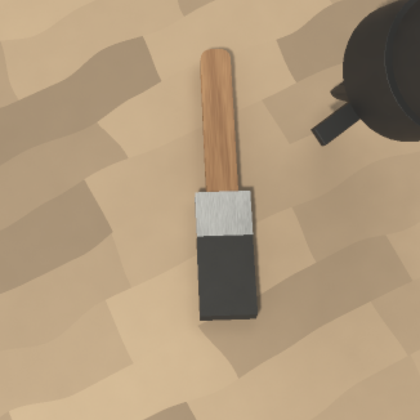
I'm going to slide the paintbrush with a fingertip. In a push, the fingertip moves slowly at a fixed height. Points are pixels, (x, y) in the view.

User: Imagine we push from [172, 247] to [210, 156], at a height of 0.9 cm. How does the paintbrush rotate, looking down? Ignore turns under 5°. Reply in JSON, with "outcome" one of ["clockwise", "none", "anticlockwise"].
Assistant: {"outcome": "none"}
